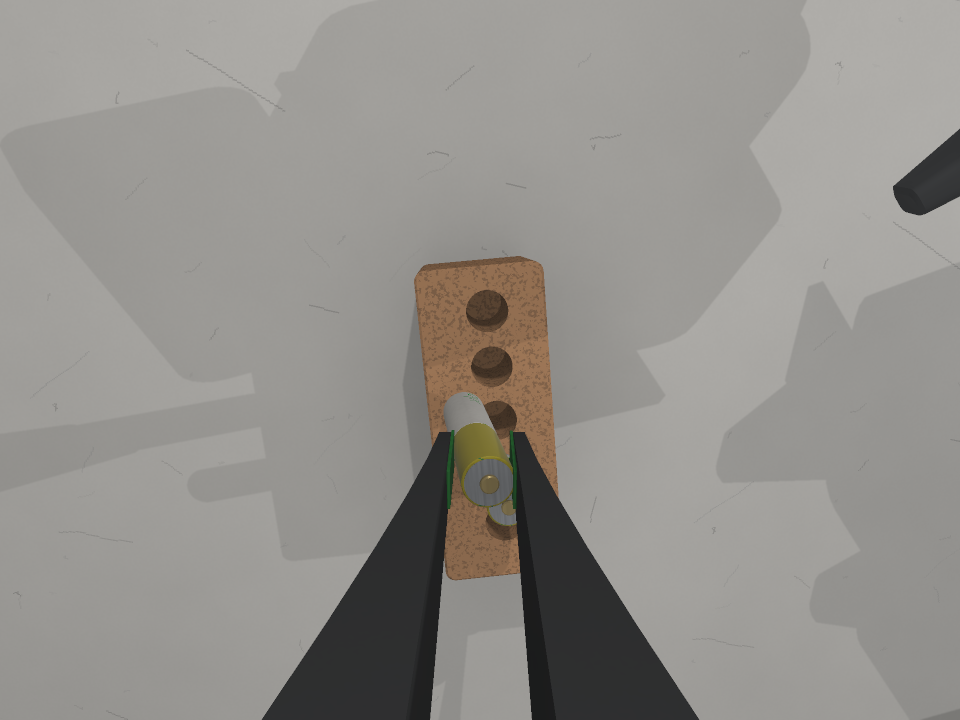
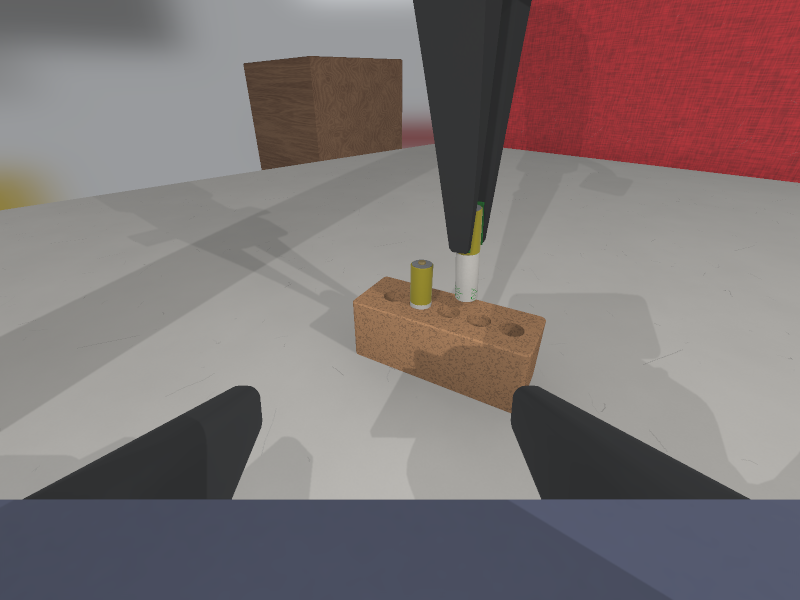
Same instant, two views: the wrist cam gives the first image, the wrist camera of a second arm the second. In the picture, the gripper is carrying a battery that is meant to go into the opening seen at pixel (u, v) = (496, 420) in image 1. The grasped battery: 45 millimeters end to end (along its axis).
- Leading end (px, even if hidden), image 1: (463, 411)
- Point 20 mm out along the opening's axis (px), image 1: (503, 445)
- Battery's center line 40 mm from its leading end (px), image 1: (485, 474)
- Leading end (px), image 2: (466, 296)
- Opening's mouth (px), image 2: (448, 311)
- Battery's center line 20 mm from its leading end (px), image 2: (467, 259)
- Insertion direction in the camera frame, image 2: [0.01, 0.87, 0.50]
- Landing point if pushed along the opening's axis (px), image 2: (465, 306)
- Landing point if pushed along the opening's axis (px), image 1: (463, 405)
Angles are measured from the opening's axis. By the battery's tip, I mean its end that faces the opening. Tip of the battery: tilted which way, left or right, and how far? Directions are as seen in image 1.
4° to the left
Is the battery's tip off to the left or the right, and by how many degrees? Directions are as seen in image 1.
The left, 4°
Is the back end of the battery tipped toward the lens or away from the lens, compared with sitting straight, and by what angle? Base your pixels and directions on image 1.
Away from the lens, 2°
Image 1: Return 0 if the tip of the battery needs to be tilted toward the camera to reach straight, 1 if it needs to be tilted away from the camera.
1
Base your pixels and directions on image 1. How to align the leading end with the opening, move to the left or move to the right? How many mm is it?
Right, 8 mm
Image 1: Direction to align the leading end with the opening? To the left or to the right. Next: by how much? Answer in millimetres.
Right, 8 mm
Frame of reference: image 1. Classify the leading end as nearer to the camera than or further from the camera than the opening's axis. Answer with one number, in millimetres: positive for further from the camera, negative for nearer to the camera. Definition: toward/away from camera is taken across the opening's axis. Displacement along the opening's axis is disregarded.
-6
